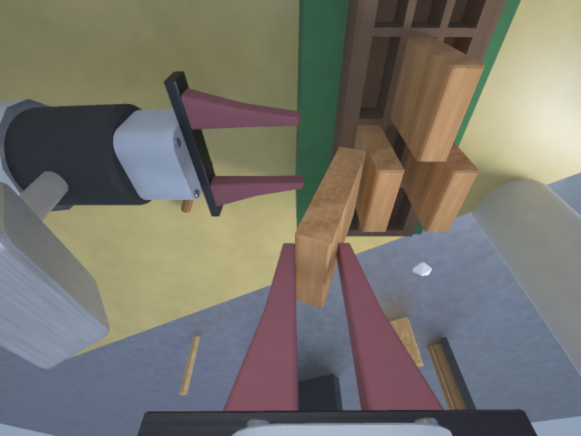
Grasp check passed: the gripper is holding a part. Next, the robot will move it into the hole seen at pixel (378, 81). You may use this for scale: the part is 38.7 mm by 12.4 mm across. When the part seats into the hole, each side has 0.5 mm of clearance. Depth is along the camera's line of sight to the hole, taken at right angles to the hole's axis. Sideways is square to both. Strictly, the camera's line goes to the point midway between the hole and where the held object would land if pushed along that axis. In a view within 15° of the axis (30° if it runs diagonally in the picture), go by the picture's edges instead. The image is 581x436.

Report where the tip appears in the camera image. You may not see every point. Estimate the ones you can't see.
[347, 181]
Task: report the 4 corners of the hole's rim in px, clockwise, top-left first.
[372, 36], [400, 36], [382, 119], [358, 118]
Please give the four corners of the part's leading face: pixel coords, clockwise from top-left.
[341, 147], [363, 151], [352, 211], [333, 207]
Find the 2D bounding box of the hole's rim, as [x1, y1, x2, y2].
[358, 36, 400, 119]
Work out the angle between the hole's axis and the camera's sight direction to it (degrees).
23°
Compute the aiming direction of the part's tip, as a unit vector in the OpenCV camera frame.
[0.35, -0.63, 0.69]
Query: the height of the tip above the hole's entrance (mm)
33.5 mm
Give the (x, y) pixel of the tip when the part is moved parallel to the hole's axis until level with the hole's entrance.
[339, 149]
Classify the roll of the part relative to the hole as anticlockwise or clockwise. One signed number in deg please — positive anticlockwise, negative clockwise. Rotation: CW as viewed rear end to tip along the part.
0
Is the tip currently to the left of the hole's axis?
yes
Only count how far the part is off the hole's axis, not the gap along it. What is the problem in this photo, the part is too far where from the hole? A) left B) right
A
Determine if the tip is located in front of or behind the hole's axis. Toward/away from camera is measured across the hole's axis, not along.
behind
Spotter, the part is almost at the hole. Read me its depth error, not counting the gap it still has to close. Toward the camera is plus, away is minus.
-26.1 mm
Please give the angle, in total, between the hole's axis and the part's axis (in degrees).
21°
